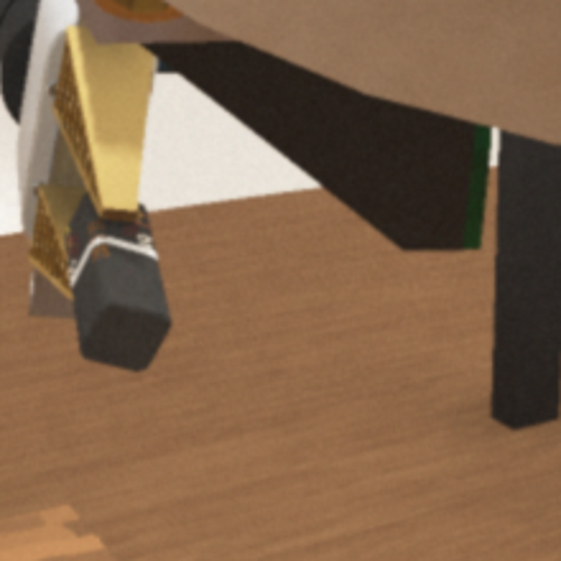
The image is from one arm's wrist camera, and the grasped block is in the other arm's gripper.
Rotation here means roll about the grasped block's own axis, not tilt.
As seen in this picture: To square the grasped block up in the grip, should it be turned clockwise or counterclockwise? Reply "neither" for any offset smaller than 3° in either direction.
Counterclockwise
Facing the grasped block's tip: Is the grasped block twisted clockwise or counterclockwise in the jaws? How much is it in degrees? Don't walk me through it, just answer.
14° clockwise
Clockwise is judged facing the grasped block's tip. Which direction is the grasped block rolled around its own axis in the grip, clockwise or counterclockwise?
Clockwise
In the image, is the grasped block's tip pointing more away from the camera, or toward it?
Toward
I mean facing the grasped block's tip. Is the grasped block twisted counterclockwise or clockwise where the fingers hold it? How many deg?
14° clockwise
